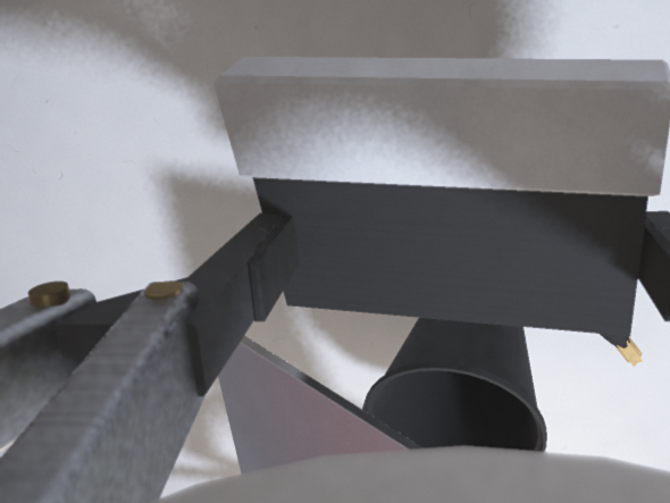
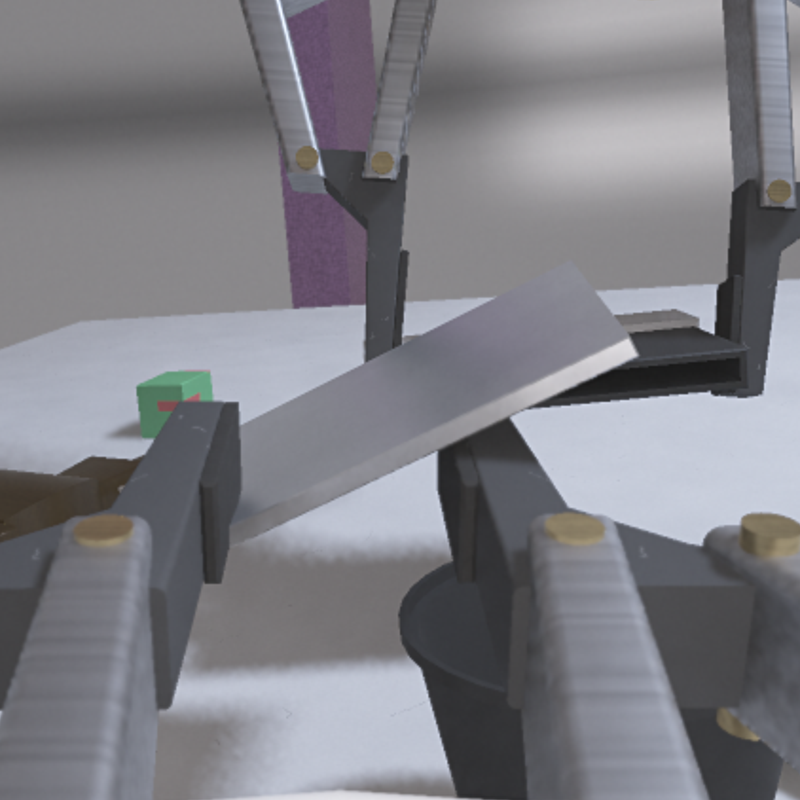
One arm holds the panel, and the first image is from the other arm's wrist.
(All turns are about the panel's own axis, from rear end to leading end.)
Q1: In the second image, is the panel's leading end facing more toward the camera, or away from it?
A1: Away

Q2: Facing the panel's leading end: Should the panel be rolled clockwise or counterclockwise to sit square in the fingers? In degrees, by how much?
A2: 28° counterclockwise

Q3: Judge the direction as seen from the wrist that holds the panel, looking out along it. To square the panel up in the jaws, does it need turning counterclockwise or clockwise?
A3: Clockwise

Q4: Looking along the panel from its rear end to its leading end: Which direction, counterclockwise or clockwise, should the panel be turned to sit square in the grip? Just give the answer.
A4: Clockwise

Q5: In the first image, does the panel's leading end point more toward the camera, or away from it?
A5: Toward
